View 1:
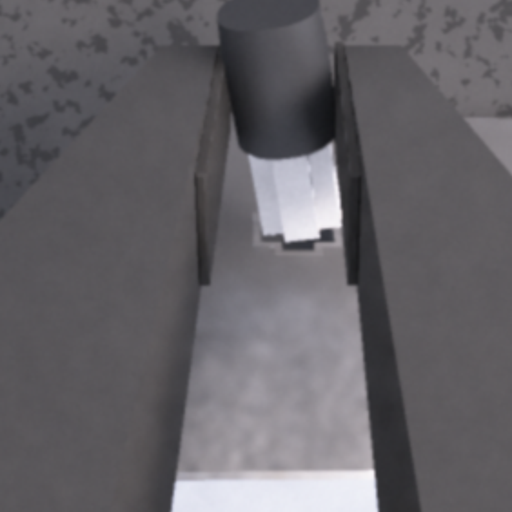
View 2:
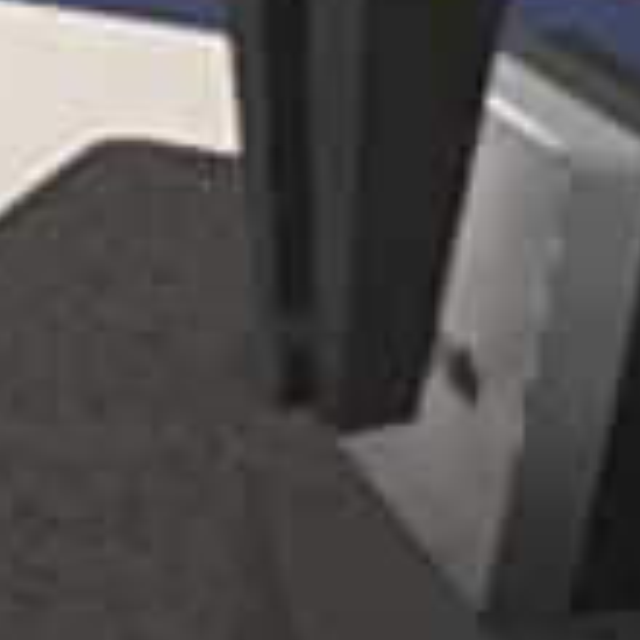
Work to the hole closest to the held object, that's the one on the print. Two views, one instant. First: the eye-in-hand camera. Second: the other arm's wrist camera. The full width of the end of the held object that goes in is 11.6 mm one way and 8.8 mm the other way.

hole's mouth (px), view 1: [296, 229]
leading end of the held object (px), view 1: [302, 218]
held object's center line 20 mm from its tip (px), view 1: [283, 104]
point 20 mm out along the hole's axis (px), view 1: [303, 122]
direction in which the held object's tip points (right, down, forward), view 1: [0.14, 0.87, 0.47]
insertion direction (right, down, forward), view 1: [-0.05, 0.88, 0.48]
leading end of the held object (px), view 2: [432, 340]
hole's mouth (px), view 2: [463, 377]
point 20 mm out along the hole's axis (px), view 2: [361, 383]
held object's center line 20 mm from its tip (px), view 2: [336, 355]
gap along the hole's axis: 8 mm
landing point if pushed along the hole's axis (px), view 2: [470, 338]
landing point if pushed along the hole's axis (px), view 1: [299, 259]
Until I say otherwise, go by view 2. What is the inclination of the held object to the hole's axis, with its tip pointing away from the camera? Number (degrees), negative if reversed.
9.4
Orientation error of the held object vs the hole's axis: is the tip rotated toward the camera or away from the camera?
away
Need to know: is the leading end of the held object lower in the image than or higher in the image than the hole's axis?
higher
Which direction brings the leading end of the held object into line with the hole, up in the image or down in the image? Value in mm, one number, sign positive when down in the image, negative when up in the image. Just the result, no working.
7
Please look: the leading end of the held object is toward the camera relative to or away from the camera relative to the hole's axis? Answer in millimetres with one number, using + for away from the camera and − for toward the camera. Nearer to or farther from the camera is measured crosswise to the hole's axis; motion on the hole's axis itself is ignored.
-3
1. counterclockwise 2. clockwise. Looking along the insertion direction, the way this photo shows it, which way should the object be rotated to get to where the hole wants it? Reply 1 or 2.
1
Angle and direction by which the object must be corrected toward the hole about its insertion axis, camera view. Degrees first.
3.2° counterclockwise
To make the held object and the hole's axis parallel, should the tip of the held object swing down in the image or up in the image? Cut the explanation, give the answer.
down
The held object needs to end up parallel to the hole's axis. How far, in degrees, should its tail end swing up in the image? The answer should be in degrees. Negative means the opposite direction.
5.2
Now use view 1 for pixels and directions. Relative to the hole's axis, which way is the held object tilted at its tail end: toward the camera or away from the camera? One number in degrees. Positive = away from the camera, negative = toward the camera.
-0.5
